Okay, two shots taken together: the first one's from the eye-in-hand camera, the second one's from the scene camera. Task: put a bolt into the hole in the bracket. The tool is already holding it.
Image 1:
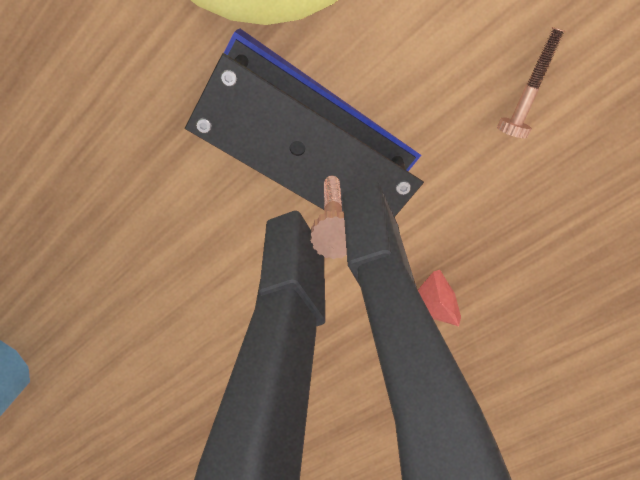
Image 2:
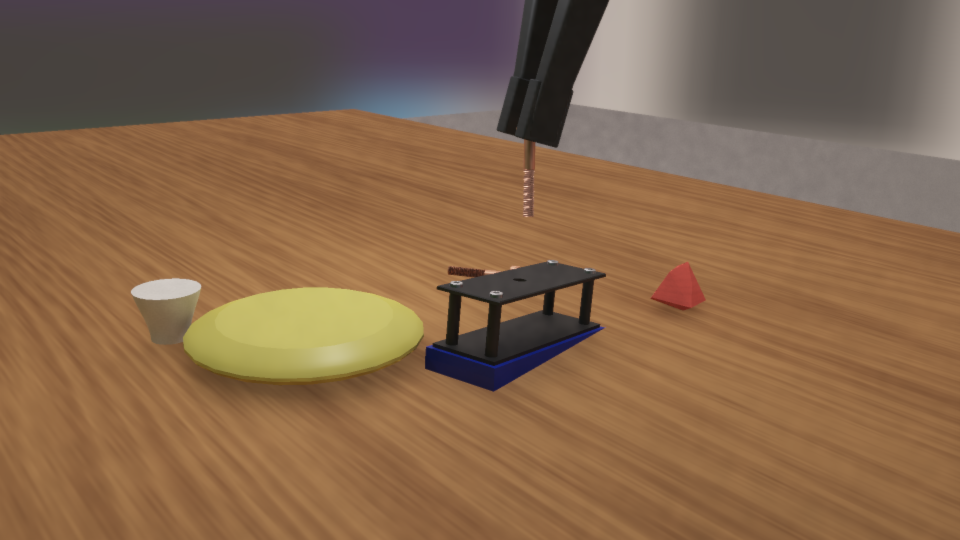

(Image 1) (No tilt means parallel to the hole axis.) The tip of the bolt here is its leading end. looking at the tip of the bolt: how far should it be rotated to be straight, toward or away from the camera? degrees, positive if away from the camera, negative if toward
-5°

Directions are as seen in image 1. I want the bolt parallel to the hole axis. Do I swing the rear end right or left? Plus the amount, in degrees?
1° left

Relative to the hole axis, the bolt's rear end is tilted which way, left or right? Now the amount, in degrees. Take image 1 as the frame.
1° right
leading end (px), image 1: x=331, y=182
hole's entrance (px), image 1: x=297, y=148
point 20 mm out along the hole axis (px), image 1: x=292, y=171
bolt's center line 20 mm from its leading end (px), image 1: x=333, y=208
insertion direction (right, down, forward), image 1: [0.04, -0.54, 0.84]
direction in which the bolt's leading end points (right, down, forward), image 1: [0.00, -0.47, 0.88]
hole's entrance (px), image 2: x=519, y=279
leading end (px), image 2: x=528, y=216
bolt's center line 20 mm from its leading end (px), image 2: x=529, y=169
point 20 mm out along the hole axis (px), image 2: x=524, y=233
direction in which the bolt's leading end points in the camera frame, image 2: [-0.01, 0.99, 0.16]
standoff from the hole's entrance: 0.0253 m
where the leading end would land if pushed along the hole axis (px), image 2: x=522, y=273
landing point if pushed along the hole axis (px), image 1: x=333, y=152
